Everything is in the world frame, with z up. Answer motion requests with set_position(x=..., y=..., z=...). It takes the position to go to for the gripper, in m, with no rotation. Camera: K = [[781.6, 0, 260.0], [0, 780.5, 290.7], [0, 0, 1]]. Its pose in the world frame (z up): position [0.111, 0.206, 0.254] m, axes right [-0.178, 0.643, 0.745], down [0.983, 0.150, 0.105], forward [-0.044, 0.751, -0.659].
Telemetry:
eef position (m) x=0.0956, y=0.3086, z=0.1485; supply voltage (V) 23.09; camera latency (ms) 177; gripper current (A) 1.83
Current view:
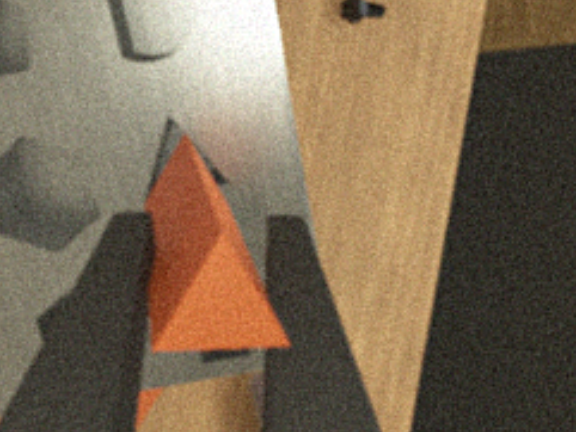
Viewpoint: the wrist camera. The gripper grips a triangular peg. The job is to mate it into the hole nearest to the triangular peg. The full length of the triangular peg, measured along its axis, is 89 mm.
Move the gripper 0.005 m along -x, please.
set_position(x=0.0906, y=0.3086, z=0.1485)
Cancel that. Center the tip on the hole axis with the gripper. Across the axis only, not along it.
set_position(x=0.0950, y=0.3069, z=0.1471)
